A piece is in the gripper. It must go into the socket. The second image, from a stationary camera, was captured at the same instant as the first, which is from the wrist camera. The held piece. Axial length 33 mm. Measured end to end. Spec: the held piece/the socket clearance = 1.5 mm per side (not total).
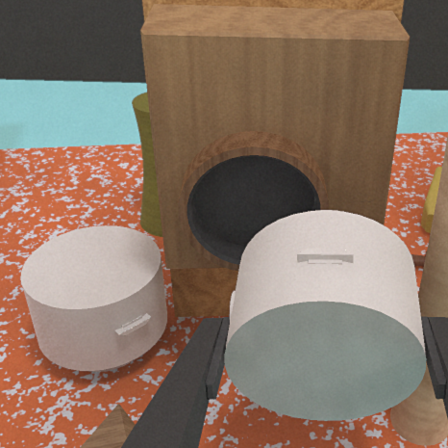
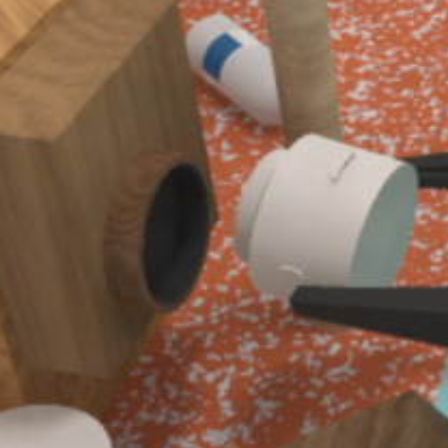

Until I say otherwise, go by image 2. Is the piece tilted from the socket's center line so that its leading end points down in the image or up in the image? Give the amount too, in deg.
10° up
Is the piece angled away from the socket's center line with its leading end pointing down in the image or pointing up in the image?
up
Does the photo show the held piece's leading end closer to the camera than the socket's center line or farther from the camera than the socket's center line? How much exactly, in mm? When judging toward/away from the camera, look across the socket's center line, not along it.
15 mm farther
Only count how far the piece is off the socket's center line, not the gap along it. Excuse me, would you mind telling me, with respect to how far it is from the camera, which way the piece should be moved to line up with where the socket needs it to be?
Nearer the camera
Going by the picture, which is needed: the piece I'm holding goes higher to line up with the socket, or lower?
lower
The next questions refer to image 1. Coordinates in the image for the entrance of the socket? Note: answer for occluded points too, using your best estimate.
x=254, y=213
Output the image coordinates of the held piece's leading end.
x=327, y=253
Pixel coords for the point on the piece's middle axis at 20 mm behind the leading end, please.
x=325, y=317
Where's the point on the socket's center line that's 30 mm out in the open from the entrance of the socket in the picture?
x=254, y=290
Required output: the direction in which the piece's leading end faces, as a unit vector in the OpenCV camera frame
[0.03, -0.65, 0.76]
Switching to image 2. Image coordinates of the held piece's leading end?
x=261, y=204
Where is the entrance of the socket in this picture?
x=177, y=234
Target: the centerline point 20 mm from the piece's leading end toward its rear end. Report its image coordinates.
x=335, y=228
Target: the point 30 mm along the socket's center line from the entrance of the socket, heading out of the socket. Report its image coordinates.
x=296, y=250
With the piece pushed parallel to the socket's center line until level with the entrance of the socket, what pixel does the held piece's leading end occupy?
x=209, y=198
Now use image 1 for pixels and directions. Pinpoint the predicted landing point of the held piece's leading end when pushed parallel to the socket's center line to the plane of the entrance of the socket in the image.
x=322, y=221
